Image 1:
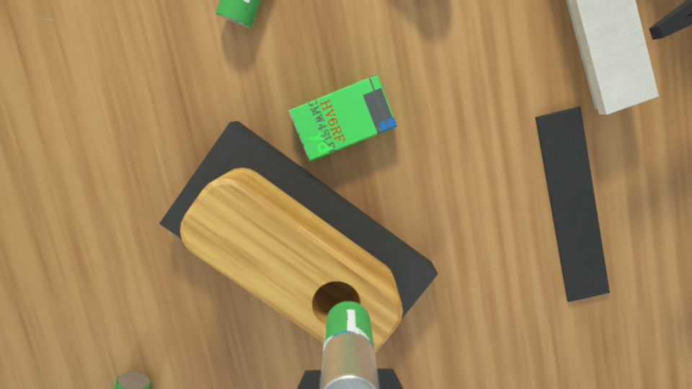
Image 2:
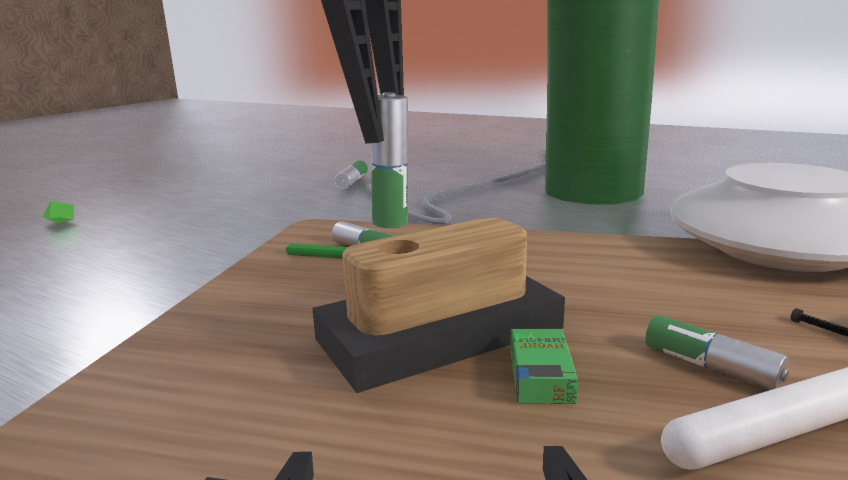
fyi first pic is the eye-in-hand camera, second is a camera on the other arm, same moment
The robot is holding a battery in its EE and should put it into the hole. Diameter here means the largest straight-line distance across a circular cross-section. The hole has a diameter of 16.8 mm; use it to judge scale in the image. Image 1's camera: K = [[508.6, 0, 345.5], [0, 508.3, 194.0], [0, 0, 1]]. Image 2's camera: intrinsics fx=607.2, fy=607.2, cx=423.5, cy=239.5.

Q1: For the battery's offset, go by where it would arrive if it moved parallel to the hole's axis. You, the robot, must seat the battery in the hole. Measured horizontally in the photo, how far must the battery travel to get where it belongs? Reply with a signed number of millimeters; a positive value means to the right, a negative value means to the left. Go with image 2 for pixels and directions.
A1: +3 mm
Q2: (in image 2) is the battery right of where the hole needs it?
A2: no
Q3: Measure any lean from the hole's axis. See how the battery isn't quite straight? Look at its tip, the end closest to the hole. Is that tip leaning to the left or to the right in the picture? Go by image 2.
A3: Left
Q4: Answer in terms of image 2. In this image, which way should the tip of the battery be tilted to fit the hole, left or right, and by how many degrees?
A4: Right, 2 degrees
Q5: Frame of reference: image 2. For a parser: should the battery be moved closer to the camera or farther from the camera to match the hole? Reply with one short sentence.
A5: It should be moved farther from the camera.
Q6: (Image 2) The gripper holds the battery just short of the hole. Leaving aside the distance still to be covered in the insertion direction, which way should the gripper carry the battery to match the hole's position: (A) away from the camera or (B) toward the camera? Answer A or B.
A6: A
